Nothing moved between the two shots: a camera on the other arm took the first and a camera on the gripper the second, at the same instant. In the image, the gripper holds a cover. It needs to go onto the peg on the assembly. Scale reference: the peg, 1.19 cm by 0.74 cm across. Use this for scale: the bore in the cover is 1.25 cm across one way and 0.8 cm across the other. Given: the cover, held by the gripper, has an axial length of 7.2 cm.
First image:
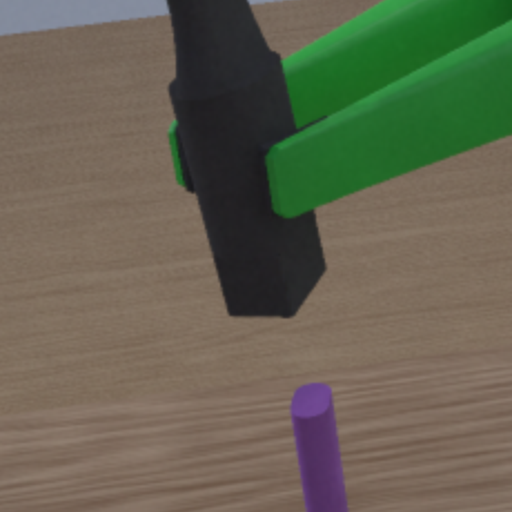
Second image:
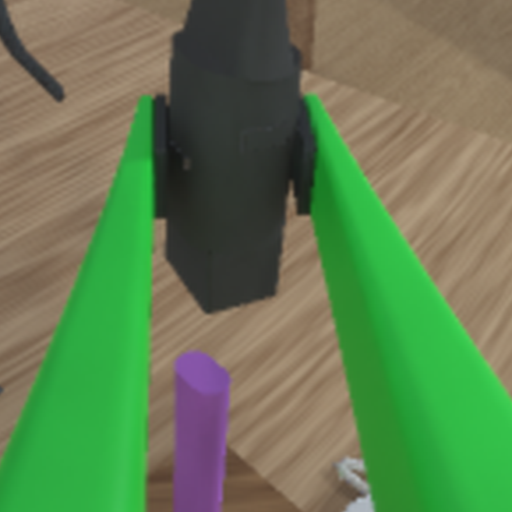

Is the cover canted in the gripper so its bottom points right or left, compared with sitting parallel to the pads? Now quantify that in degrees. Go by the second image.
Left, 2 degrees
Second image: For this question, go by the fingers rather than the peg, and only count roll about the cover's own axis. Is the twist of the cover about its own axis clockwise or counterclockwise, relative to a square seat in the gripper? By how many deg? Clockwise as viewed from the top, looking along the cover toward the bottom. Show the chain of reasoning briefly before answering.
Across its bottom, its midline runs from (183, 285) to (253, 267)
Square in the fingers, that would run from (179, 275) to (258, 276)
So it's rolled about 23° counterclockwise
Answer: Counterclockwise, 23 degrees
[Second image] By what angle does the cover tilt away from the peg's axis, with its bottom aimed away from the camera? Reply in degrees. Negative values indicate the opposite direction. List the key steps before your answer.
If it were straight, the cover would be seen about 47° from end-on
It's seen about 52° from end-on
Its top leans 52 - 47 = 5° away from the camera, so its bottom points towards the camera
Answer: -5
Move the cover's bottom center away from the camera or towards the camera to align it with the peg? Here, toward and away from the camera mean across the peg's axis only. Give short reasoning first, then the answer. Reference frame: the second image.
The second image: bottom at (219, 276), peg at (202, 372)
The first image: bottom at (278, 292), peg at (311, 399)
Let g be the gap along the axis, d the offset away from the second image's camera, and s the offset to the right in the second image
s ≈ 2.3 mm
In the second image it looks 16.8 mm out along the axis: 0.65 g + 0.76 d - 0.01 s = 16.8
In the first image it looks 20.2 mm out along the axis: 0.85 g - 0.32 d + 0.42 s = 20.2
Solving: g = 23.4 mm, d = 2.1 mm
Answer: Towards
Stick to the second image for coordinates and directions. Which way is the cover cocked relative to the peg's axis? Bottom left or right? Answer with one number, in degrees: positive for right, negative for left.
-2
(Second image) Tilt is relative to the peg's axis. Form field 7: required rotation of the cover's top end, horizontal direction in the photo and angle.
Left, 2°
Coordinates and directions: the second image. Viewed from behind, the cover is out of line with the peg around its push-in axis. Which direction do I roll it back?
Counterclockwise
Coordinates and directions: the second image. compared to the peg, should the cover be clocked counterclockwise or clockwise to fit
counterclockwise
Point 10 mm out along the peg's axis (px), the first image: (304, 354)
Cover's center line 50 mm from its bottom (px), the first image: (215, 32)
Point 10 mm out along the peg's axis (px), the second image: (203, 336)
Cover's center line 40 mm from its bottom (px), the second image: (234, 65)
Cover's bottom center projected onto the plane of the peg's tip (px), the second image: (214, 365)
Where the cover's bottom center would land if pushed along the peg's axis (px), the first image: (295, 400)
